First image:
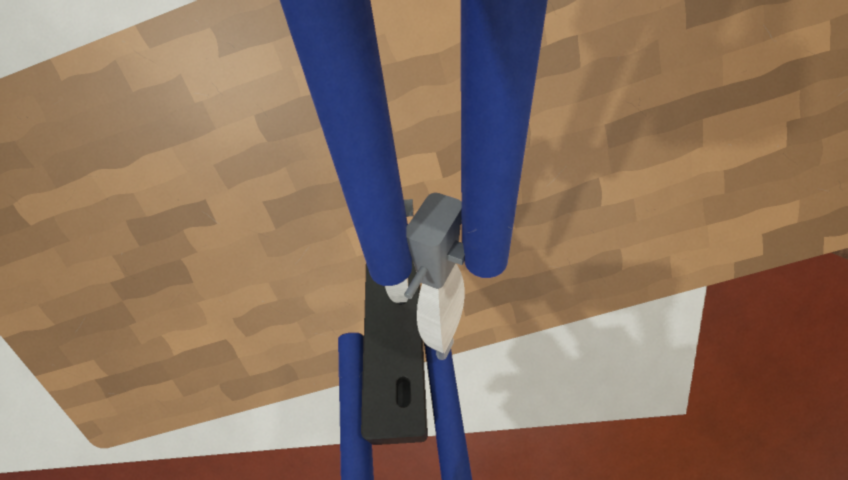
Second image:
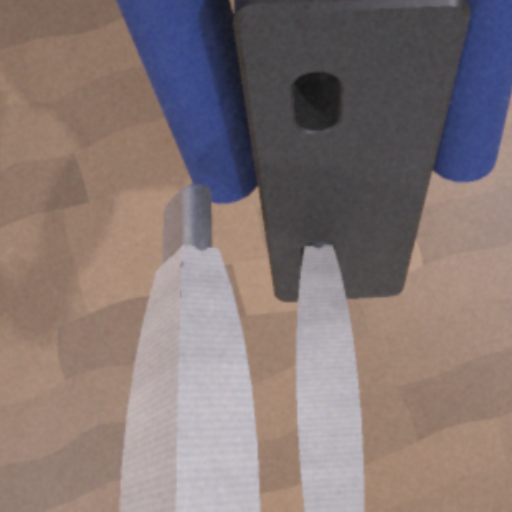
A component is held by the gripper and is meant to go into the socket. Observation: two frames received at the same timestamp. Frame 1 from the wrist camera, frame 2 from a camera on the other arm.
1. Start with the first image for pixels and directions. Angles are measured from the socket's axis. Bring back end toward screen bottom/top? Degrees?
Toward screen bottom, 5.2°
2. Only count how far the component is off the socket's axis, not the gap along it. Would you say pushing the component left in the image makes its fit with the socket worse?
No
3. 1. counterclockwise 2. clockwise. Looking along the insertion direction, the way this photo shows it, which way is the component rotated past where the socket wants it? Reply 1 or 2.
2
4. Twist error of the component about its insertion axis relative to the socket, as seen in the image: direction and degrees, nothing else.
clockwise 30.1°
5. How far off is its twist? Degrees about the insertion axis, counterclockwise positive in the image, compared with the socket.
-30.1
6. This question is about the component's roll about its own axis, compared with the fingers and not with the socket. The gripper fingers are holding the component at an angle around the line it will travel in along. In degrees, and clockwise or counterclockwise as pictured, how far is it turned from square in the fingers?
30.2 degrees, clockwise
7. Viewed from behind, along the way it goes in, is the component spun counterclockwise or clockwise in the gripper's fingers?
clockwise
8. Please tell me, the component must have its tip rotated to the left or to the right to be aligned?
To the left.
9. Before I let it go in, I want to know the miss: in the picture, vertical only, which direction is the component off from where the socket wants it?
Up
